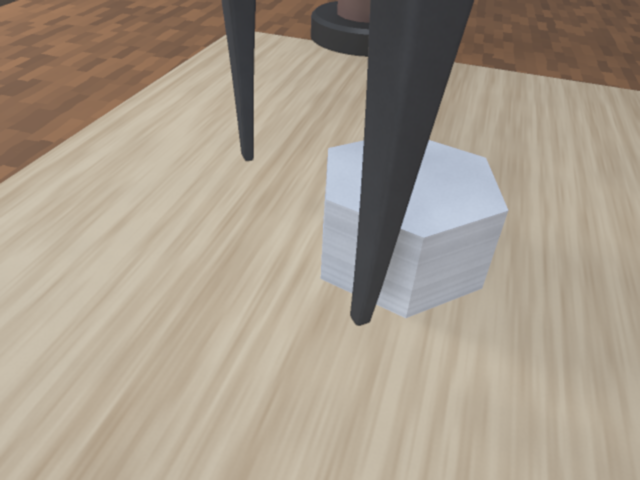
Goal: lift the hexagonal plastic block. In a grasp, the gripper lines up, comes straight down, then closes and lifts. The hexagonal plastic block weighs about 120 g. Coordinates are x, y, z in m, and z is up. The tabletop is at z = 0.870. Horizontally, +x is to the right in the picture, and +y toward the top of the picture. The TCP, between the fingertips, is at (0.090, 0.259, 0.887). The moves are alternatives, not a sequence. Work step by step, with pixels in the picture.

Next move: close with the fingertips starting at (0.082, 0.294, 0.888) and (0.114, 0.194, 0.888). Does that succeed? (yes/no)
Open fingertips: (277, 175) and (363, 356)
Their height above the table: 0.018 m
Way in: clear.
Between the pads: nothing. They close 0.002 m to the side of it.
Answer: no

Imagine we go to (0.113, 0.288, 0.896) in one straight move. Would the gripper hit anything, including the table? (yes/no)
Path of the gripper's tip: (293, 224) to (349, 171)
Height above the table: 0.017 m to 0.026 m
After 0.024 m, a finger hits the hexagonal plastic block at (409, 231).
Answer: yes

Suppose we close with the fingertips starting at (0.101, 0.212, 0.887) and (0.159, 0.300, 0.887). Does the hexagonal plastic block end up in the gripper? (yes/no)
Open fingertips: (320, 311) and (445, 177)
Their height above the table: 0.017 m
Way in: clear.
The fingers overlap it by 0.021 m from their tips.
Width at the pads: 0.064 m
Once gripped, the pads press on it head-on.
Weight: about 120 g
Center of mass: (404, 217), 0.000 m horizontally from the middle of where it's gripped
The pads can hold that.
Answer: yes

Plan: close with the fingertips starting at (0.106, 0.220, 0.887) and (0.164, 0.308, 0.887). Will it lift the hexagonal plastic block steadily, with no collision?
Open fingertips: (335, 294) and (453, 168)
Their height above the table: 0.017 m
Way in: clear.
The fingers overlap it by 0.021 m from their tips.
Width at the pads: 0.064 m
Once gripped, the pads press on it head-on.
Weight: about 120 g
Center of mass: (404, 217), 0.000 m horizontally from the middle of where it's gripped
The pads can hold that.
Answer: Yes

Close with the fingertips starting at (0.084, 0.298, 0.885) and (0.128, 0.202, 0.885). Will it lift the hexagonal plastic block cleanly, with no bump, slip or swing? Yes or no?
Open fingertips: (282, 177) and (406, 343)
Their height above the table: 0.015 m
Way in: clear.
The fingers overlap it by 0.023 m from their tips.
They only catch its edge, so the first finger pushes it aside.
Answer: No

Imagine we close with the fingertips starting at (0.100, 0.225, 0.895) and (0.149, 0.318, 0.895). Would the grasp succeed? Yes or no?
Open fingertips: (317, 268) and (421, 142)
Their height above the table: 0.025 m
Way in: clear.
The fingers overlap it by 0.013 m from their tips.
Width at the pads: 0.064 m
Once gripped, the pads press on it head-on.
Weight: about 120 g
Center of mass: (404, 217), 0.013 m horizontally from the middle of where it's gripped
The pads can hold that.
Answer: Yes

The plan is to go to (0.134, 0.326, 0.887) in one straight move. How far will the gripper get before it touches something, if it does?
Path of the gripper's tip: (293, 224) to (385, 148)
Height above the table: 0.017 m to 0.017 m
After 0.022 m, a finger hits the hexagonal plastic block at (402, 229).
Answer: About 0.022 m

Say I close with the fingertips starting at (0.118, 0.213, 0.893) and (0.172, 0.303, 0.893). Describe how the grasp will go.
Open fingertips: (373, 298) and (476, 163)
Their height above the table: 0.023 m
Way in: clear.
The fingers overlap it by 0.015 m from their tips.
Width at the pads: 0.064 m
Once gripped, the pads press on it head-on.
Weight: about 120 g
Center of mass: (404, 217), 0.012 m horizontally from the middle of where it's gripped
The pads can hold that.
Answer: It's held firmly, and lifts cleanly.
